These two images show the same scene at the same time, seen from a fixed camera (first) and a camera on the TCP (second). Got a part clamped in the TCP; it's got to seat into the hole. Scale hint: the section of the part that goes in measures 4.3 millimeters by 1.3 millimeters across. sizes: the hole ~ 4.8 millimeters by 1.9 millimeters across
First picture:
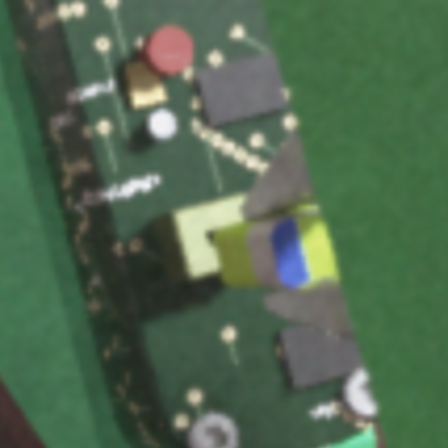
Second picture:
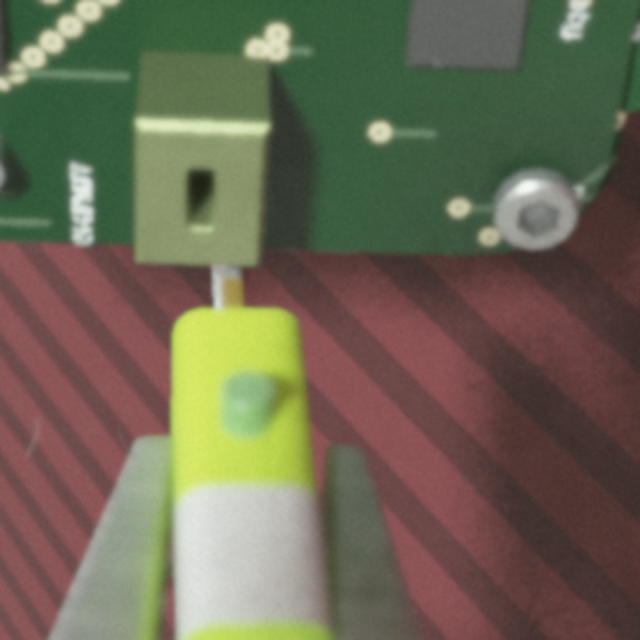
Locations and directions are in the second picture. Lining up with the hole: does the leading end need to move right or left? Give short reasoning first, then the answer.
Leading end at (230, 302), hole at (200, 199)
Gap along the axis ≈ 9.8 mm
Pushed straight in, it lands at (231, 210)
Its miss has a component of 31.6 px right
Scale that way ≈ 15.13 px/mm
Offset = 31.6 / 15.13 = 2.1 mm
Final answer: left
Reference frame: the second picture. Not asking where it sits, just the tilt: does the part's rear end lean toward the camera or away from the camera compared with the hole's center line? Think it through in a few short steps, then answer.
If it were straight, the part would be seen about 39° from end-on
It's seen about 41° from end-on
Its rear end leans 41 - 39 = 2° away from the camera, so its leading end points toward the camera
Final answer: away
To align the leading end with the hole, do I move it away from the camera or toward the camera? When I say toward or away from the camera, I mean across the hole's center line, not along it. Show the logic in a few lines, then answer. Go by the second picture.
The second picture: leading end at (230, 302), hole at (200, 199)
The first picture: leading end at (247, 247), hole at (224, 234)
Let g be the gap along the axis, d the offset away from the second picture's camera, and s the offset to the right in the second picture
s ≈ 2.1 mm
In the second picture it looks 6.3 mm out along the axis: 0.58 g + 0.81 d - 0.01 s = 6.3
In the first picture it looks 2.3 mm out along the axis: 0.31 g - 0.95 d + 0.04 s = 2.3
Solving: g = 9.7 mm, d = 0.8 mm
Final answer: toward
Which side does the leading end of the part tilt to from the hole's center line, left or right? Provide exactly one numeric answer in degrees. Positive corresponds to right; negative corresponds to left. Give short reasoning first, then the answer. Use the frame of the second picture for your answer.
Leading end at (230, 302)
20 mm back along its center line: (243, 545)
If it were straight, that would be at (228, 537)
The difference has a component of 16.2 px right
At about 18.75 px/mm, that's 16.2 / 18.75 = 0.9 mm
Its rear end leans asin(0.9 / 20) = 3° that way, so its leading end points left
Final answer: -3
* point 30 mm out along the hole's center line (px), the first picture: (304, 215)
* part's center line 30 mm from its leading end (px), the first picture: (326, 243)
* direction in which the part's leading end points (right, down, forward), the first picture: [-0.30, 0.06, 0.95]
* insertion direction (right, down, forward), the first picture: [-0.32, 0.11, 0.94]
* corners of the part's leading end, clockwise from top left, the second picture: (221, 276), (242, 276), (240, 328), (219, 328)
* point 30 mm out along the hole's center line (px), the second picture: (188, 528)
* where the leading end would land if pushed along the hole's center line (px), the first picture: (223, 252)
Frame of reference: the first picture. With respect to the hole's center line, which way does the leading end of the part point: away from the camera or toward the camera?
away
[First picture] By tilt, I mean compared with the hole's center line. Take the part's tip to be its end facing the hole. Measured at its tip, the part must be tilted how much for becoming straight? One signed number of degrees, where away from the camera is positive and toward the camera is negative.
-2°
